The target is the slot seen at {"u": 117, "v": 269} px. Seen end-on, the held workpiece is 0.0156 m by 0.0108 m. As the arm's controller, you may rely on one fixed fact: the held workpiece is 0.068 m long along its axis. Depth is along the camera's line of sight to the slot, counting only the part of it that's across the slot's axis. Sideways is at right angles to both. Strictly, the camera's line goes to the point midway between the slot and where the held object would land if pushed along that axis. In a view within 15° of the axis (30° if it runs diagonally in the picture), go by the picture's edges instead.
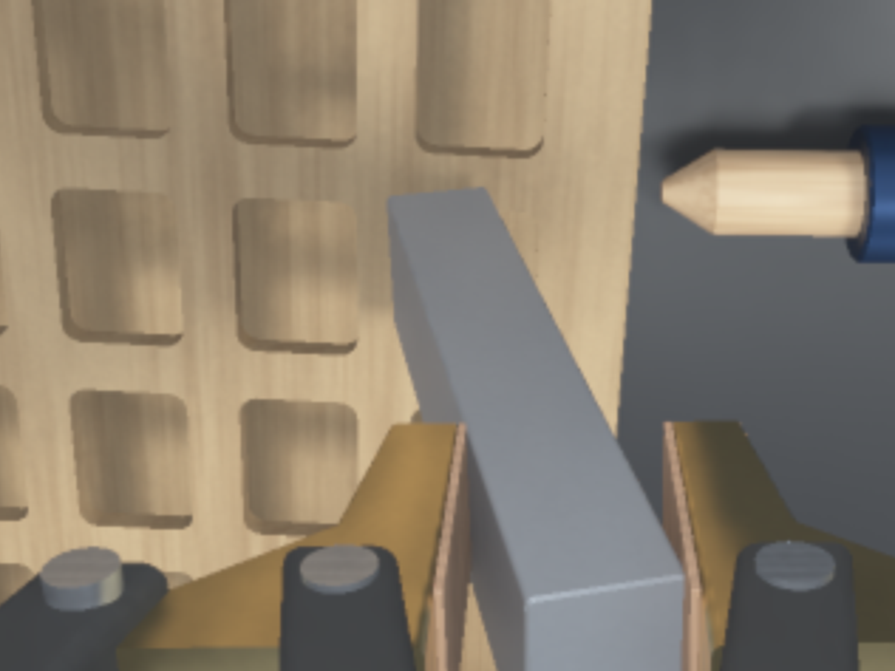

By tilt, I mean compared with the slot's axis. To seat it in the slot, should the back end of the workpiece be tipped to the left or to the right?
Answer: left

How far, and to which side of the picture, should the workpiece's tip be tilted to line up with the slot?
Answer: 13.3° to the right

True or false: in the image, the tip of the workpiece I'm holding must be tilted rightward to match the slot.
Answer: True

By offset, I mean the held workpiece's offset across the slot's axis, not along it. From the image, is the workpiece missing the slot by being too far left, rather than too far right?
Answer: No

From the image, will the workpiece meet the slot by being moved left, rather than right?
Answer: Yes

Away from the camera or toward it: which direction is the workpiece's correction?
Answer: Away from the camera.

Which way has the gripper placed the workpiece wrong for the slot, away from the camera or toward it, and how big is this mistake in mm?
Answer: Toward the camera, 19.4 mm.

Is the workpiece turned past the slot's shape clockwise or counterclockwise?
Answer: counterclockwise
